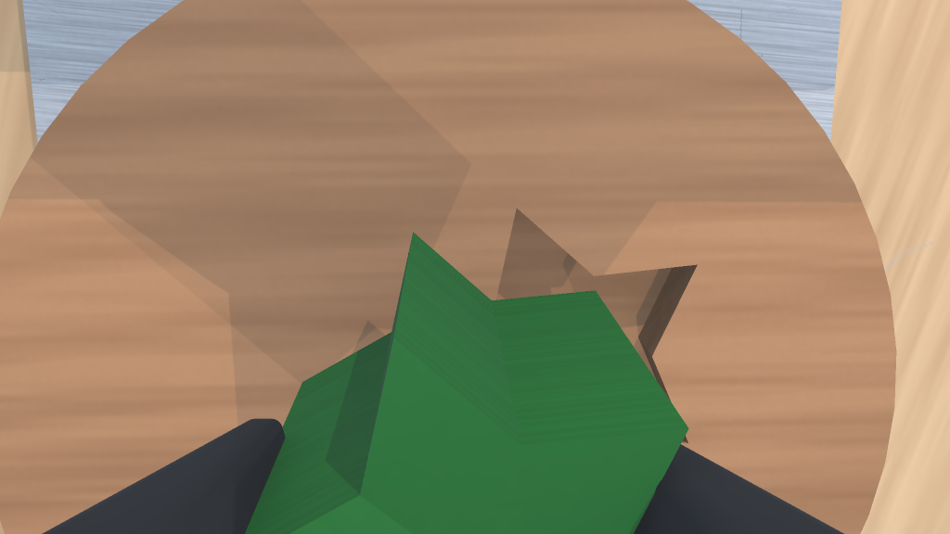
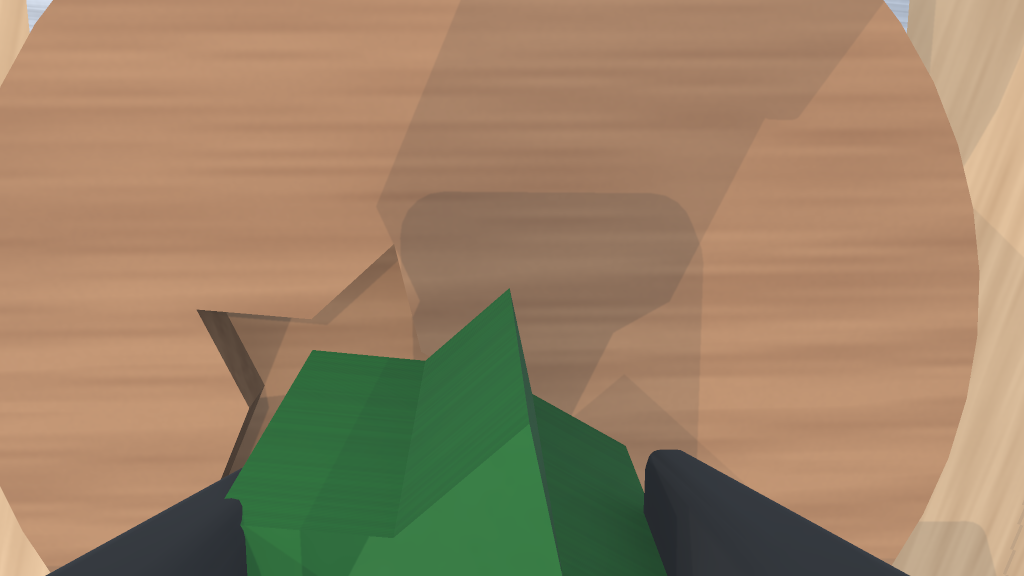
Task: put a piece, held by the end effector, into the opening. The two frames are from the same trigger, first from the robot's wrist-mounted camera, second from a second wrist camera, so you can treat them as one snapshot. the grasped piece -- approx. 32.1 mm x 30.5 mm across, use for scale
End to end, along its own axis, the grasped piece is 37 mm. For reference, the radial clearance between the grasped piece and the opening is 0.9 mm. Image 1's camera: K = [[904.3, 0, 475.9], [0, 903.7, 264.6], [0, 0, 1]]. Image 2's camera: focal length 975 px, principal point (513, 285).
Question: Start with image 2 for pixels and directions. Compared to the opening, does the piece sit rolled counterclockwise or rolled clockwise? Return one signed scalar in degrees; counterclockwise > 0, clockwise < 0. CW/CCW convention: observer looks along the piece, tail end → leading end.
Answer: -1
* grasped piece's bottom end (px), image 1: (463, 381)
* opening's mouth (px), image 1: (564, 357)
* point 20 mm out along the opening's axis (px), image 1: (592, 423)
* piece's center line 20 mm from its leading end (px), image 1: (468, 462)
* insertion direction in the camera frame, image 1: [-0.04, -0.22, 0.98]
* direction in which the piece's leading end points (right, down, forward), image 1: [-0.04, -0.22, 0.98]
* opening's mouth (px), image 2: (345, 406)
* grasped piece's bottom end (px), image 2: (455, 446)
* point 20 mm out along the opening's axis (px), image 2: (315, 483)
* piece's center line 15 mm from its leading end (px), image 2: (451, 514)
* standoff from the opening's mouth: 9.9 mm
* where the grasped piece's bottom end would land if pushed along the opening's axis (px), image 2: (457, 412)
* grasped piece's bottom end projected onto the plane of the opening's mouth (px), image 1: (461, 352)

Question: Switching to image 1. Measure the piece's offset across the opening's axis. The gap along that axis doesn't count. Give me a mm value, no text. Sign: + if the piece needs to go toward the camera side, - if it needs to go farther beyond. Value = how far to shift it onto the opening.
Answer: -3.6
